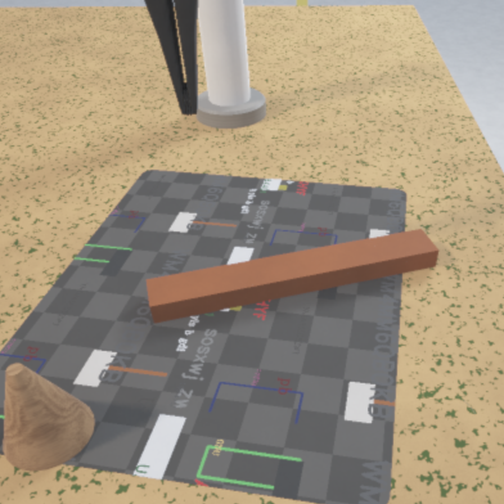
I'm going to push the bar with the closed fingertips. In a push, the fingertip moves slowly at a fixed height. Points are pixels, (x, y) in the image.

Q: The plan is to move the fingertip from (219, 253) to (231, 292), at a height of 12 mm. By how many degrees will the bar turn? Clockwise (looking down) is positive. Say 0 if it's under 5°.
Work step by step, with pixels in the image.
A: In the image, it goes mostly down.
The center of mass is at (297, 272).
The push's line passes left of the center of mass.
Pushing down, left of the center of mass, turns it counterclockwise.
Answer: -17
